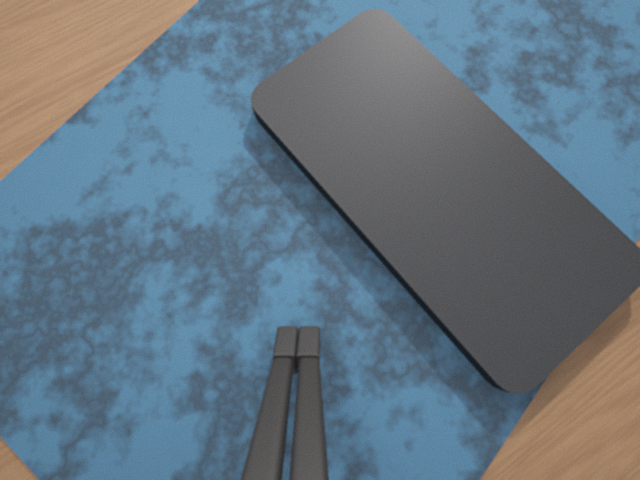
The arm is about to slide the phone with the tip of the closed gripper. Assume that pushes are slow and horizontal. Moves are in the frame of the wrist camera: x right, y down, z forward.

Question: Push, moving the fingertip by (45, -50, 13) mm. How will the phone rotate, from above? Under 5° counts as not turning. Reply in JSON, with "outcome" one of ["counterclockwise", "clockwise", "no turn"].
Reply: {"outcome": "no turn"}
